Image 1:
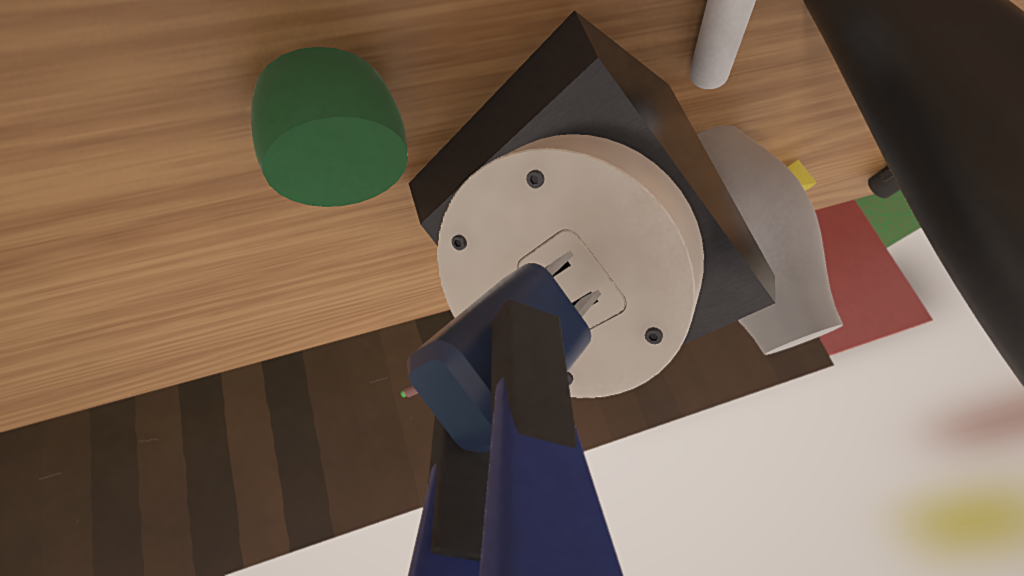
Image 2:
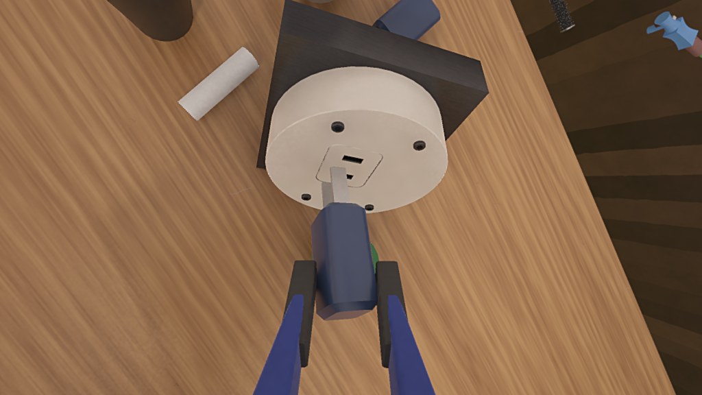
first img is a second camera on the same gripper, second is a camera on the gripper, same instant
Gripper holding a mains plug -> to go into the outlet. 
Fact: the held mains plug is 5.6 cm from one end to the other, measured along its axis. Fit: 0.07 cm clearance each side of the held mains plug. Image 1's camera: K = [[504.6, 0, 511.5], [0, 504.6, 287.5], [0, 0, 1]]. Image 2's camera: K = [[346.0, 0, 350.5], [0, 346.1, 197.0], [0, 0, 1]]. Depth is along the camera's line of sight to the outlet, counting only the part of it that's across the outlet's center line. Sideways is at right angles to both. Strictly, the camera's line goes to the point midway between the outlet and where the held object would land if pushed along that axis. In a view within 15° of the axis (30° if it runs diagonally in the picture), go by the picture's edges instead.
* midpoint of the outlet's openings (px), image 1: (569, 285)
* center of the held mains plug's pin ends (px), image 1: (578, 276)
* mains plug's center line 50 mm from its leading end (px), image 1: (470, 387)
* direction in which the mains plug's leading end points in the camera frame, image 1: [0.52, -0.45, 0.73]
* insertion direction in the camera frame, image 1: [0.41, -0.42, 0.81]
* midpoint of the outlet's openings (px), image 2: (347, 168)
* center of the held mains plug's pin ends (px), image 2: (332, 175)
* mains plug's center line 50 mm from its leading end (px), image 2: (345, 297)
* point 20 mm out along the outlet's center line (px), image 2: (347, 209)
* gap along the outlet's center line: 4 mm
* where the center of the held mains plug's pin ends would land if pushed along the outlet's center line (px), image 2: (333, 167)
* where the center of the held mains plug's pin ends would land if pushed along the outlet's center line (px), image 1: (582, 270)

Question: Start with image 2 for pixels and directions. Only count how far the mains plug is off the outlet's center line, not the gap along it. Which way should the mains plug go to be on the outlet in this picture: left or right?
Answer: right

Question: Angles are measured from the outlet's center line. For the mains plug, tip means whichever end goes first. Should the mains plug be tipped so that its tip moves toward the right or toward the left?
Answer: Its tip should move toward the right.

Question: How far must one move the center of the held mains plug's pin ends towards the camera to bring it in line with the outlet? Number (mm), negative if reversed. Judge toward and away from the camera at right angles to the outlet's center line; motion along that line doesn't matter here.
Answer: 0

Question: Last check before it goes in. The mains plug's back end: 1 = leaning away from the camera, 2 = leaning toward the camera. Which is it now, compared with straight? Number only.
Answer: 1

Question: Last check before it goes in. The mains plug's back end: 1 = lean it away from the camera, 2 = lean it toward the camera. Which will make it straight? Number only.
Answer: 2

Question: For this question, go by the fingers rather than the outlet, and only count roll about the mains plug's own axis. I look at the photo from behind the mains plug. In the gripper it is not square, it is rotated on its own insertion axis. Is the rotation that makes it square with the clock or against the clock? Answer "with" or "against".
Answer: against

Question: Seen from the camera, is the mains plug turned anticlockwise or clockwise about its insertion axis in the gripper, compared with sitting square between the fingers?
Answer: Clockwise

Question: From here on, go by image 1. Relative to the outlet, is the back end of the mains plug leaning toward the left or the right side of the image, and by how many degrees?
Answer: Toward the left side, 4 degrees

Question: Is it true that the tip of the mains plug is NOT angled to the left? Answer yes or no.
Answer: yes

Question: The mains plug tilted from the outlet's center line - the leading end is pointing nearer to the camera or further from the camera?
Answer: nearer

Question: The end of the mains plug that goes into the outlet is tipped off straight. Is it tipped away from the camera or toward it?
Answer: toward
